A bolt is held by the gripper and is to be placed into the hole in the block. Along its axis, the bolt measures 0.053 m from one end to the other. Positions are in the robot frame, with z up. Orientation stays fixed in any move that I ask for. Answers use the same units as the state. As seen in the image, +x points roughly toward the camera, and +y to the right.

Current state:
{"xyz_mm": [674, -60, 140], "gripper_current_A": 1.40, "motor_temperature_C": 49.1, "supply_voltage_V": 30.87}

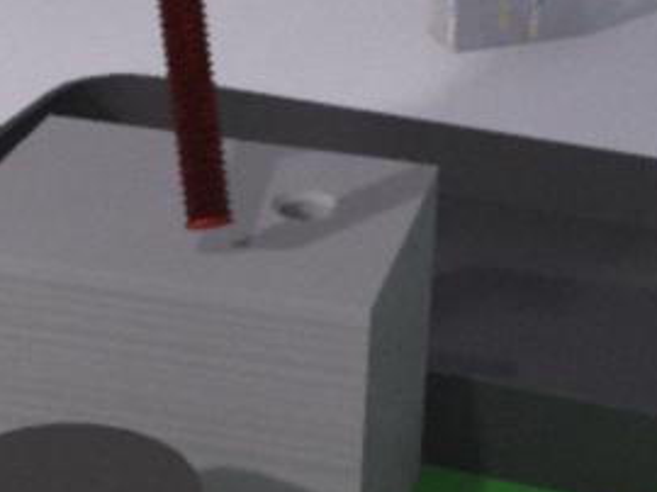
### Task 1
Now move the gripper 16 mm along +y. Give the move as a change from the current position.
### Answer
[0, 16, 0]

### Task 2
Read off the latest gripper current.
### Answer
1.40 A

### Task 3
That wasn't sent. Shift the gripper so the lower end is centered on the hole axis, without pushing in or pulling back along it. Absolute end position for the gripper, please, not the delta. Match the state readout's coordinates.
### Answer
[653, -45, 140]
